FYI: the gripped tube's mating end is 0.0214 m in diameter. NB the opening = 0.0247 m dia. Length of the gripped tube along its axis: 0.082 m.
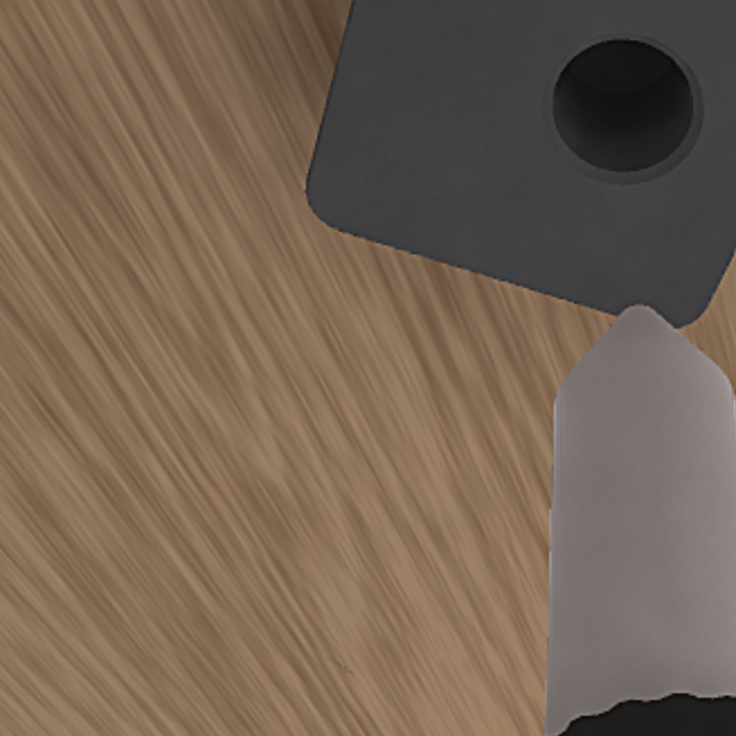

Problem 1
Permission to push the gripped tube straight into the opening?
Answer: Yes. It's lined up and straight, so push it straight in.

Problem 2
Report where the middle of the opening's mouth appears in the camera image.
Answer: [623, 112]

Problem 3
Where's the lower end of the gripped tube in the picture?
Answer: [638, 322]

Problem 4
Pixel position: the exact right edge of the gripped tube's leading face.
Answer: [659, 320]

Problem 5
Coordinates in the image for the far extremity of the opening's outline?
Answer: [628, 176]

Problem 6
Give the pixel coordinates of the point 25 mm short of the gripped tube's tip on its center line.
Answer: [647, 445]

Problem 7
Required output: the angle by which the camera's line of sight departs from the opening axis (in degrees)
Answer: 24°

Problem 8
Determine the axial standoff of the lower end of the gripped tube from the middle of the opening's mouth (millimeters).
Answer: 65.3 mm

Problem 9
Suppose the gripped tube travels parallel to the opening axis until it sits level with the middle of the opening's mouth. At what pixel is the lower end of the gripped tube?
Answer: [623, 112]
